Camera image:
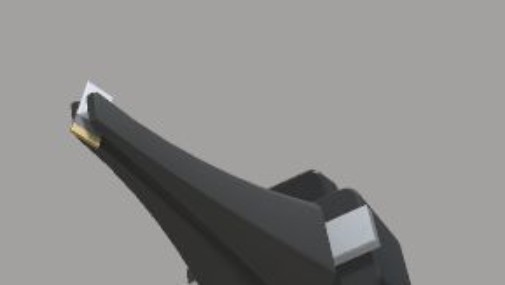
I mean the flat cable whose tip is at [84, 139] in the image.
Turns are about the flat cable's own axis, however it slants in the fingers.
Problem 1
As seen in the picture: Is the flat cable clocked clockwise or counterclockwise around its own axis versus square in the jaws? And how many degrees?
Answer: 22° counterclockwise

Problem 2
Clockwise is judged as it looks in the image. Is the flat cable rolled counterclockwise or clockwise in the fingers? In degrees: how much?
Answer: 22° counterclockwise
